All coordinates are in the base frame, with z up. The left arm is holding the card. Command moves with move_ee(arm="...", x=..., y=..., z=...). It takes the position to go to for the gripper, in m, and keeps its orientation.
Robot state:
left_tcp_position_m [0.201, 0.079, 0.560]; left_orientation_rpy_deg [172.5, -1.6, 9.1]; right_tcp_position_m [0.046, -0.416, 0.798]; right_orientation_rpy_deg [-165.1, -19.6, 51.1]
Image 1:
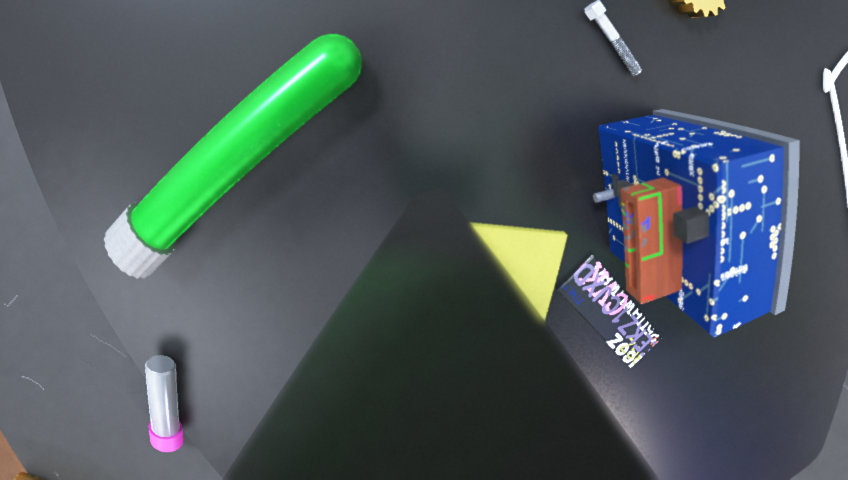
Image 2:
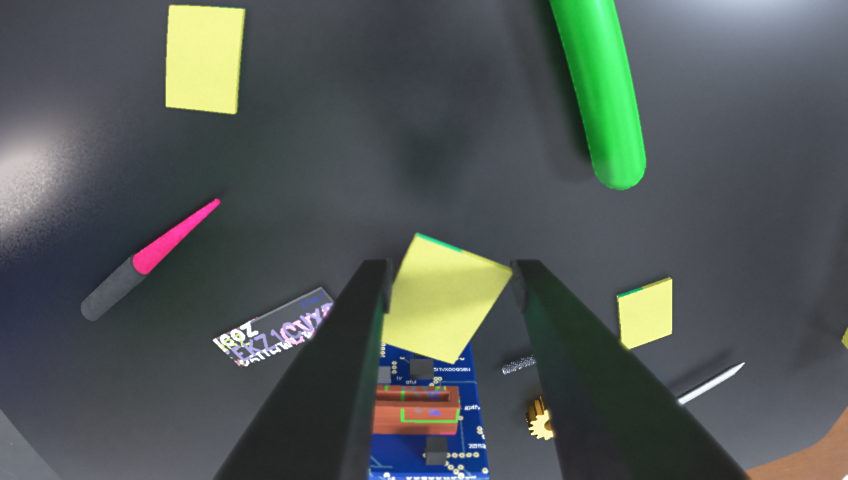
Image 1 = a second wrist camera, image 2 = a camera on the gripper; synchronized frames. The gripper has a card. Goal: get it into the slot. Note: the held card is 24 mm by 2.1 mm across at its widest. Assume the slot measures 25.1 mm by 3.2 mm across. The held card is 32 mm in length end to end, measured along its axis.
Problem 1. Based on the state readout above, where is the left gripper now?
[0.201, 0.079, 0.560]

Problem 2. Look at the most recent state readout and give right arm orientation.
[-165.1, -19.6, 51.1]
